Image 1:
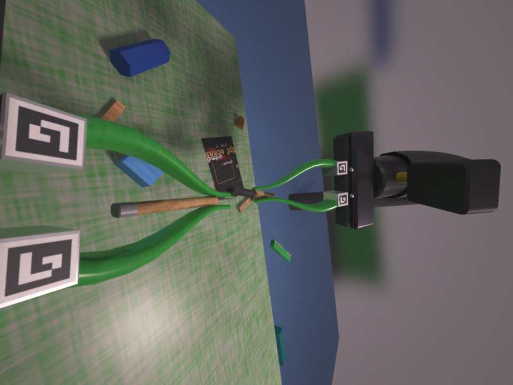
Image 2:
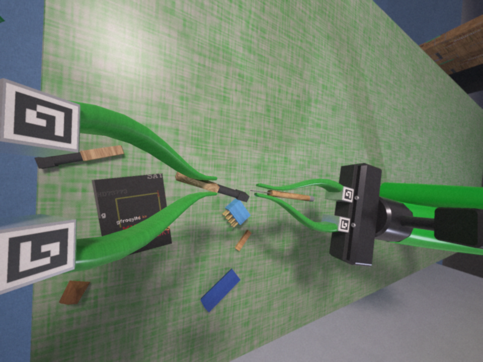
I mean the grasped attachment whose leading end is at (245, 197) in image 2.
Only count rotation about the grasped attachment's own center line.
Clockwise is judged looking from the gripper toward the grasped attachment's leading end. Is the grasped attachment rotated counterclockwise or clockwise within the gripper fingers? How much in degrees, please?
clockwise, 23°
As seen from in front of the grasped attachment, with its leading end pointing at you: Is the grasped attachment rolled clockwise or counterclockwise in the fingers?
counterclockwise
